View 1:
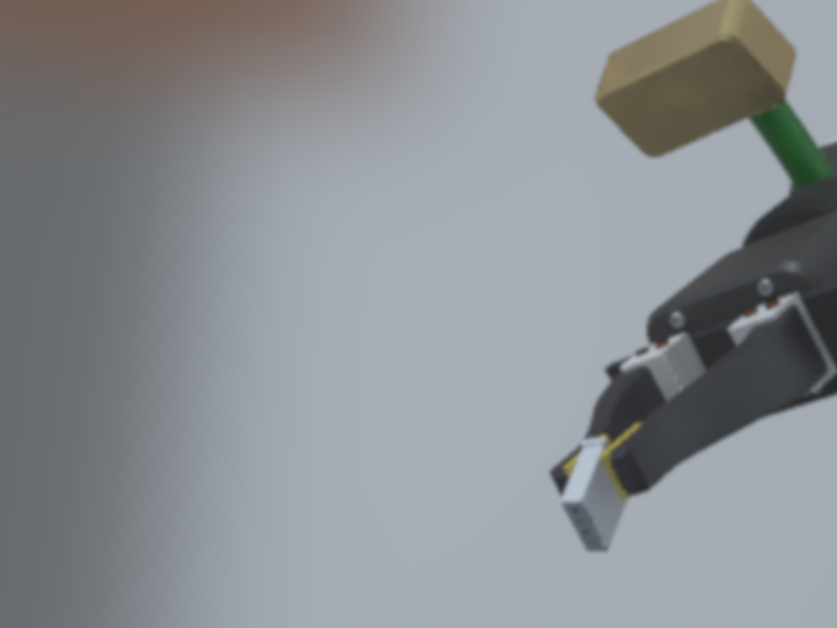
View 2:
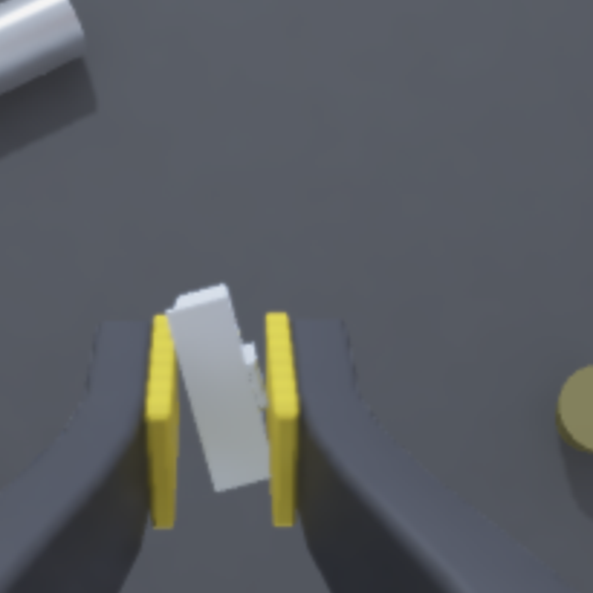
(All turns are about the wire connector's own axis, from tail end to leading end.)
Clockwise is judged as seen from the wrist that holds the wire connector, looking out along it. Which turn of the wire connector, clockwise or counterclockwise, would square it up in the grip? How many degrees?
clockwise, 15 degrees
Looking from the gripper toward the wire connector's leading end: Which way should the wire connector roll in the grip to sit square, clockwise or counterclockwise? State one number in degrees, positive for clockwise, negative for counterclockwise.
+15
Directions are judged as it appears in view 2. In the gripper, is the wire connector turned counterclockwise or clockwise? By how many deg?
counterclockwise, 15 degrees
